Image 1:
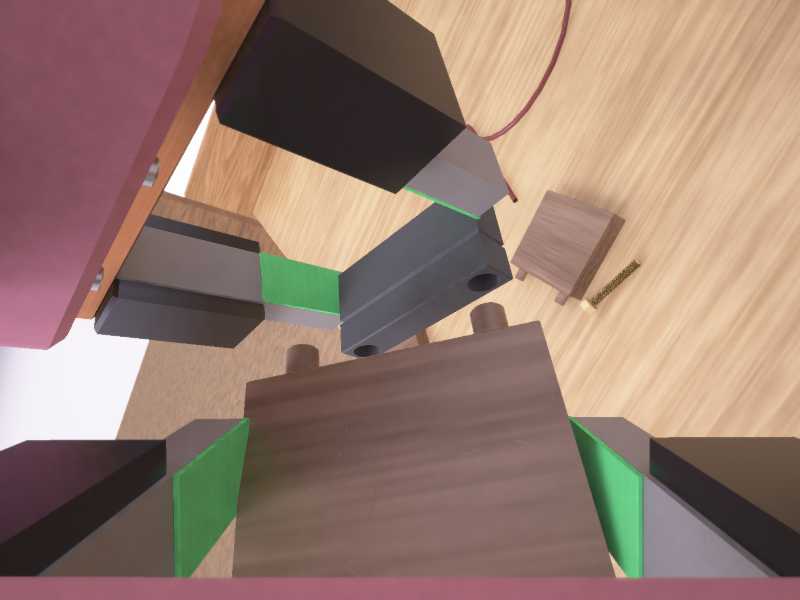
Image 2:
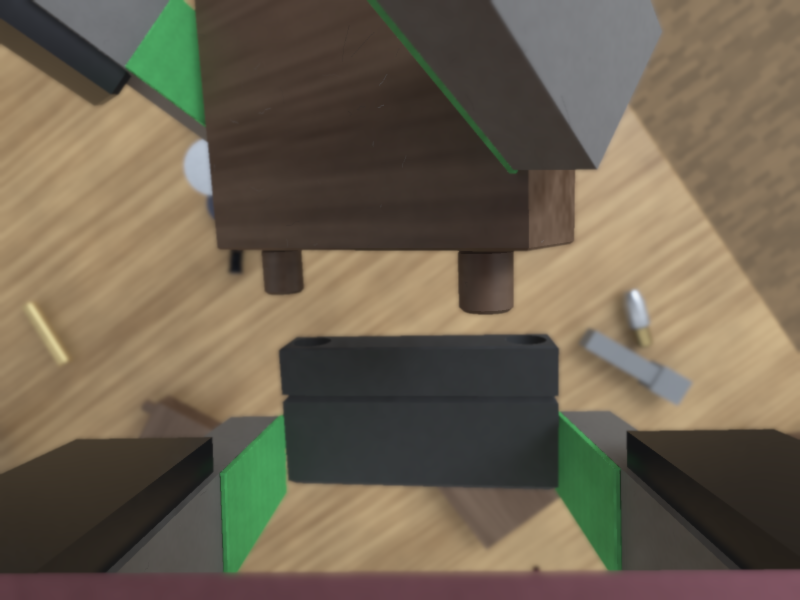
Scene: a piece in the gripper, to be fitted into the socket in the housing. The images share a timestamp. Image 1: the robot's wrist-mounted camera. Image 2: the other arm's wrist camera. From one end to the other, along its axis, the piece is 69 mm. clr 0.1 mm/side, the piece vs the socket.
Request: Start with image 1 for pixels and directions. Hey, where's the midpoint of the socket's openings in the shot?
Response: (419,320)

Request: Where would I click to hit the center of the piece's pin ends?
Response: (391,330)

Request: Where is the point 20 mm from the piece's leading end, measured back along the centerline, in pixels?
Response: (401,418)

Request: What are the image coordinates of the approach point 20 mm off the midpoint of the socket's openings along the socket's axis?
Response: (430,392)

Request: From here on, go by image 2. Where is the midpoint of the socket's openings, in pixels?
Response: (416,340)

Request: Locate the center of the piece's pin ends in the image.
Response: (368,300)

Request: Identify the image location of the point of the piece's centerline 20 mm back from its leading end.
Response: (362,173)

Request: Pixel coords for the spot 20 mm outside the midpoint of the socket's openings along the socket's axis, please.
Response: (412,238)

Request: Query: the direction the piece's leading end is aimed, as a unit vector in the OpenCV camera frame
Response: [0.04, 0.99, 0.14]

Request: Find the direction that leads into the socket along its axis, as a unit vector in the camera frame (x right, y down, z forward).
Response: [0.04, 0.99, 0.14]

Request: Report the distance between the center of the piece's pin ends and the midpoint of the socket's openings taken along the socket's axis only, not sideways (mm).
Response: 11 mm

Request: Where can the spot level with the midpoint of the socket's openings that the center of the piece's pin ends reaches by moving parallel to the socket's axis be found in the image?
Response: (372,365)

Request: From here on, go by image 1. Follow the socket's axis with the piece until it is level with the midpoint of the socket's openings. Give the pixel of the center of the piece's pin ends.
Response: (387,289)

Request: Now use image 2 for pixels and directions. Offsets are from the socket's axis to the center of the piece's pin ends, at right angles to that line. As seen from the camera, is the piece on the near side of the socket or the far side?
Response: near

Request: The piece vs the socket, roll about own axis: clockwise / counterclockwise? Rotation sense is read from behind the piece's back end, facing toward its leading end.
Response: clockwise

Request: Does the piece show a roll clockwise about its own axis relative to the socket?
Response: yes

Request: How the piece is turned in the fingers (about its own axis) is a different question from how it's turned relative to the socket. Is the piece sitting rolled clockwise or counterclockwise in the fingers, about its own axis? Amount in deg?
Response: counterclockwise, 13.6 degrees

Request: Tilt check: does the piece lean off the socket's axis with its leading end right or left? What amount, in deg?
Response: 0.0 degrees

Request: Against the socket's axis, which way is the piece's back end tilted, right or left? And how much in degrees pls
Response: 0.0 degrees
